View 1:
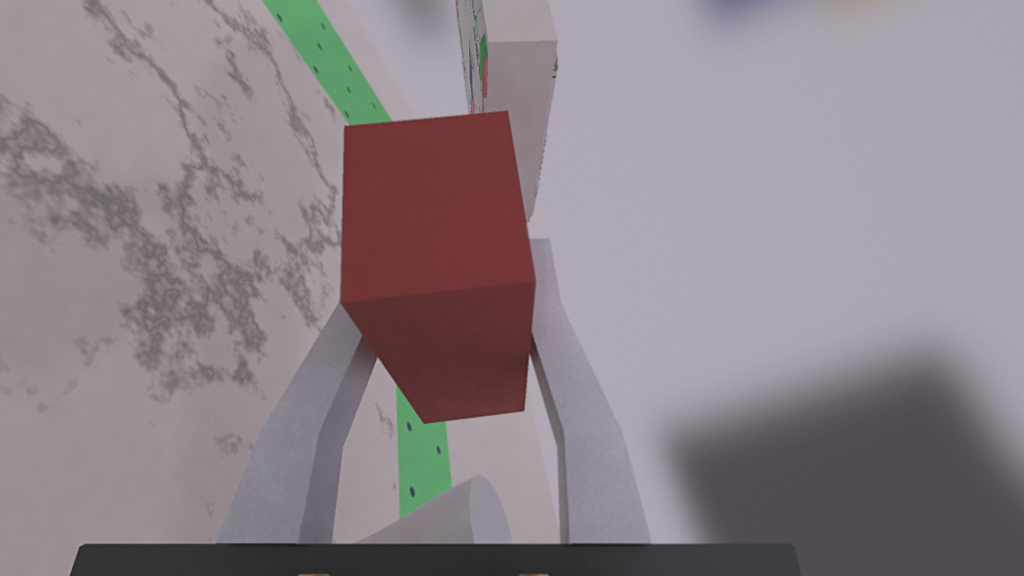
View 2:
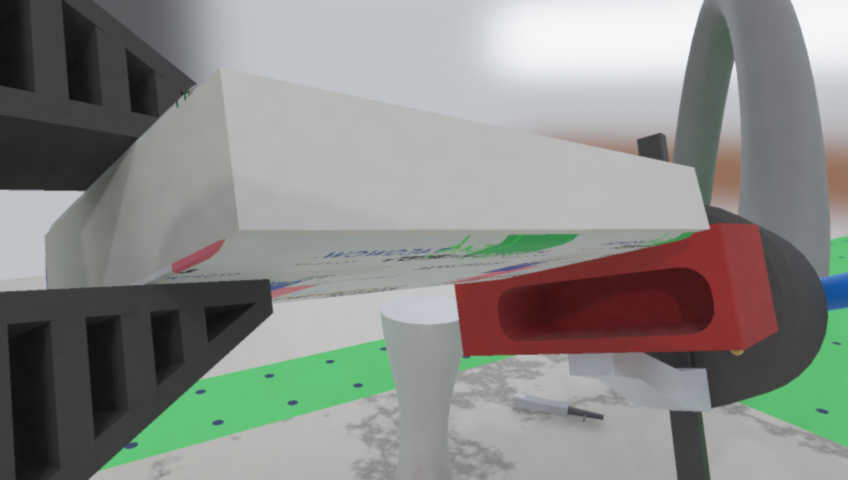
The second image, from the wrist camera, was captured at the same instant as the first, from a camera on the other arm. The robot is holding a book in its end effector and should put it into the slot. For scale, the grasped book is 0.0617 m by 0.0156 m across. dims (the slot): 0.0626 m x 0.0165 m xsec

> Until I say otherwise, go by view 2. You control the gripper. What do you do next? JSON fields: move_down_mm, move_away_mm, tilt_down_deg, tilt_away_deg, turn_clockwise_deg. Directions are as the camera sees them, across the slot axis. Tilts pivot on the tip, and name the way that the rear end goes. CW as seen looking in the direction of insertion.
{"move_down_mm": 20.4, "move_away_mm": 6.1, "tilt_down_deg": 0, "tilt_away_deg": -2, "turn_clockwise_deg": 4}
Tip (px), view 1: [513, 152]
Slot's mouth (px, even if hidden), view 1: [437, 226]
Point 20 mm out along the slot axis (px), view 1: [432, 162]
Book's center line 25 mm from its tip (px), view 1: [501, 82]
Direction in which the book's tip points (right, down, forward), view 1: [0.13, 0.87, -0.47]
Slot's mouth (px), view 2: [591, 308]
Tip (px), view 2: [575, 231]
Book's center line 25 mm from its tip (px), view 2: [517, 231]
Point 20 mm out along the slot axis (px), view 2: [553, 316]
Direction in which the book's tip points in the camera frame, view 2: [0.70, 0.00, 0.71]
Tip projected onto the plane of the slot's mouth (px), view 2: [601, 231]
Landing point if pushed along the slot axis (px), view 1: [521, 202]

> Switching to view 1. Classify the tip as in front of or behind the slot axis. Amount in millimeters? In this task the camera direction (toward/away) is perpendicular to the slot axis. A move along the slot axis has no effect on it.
6.3 mm in front

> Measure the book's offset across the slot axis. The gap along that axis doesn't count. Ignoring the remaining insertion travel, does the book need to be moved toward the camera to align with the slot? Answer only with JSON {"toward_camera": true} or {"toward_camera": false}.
{"toward_camera": false}
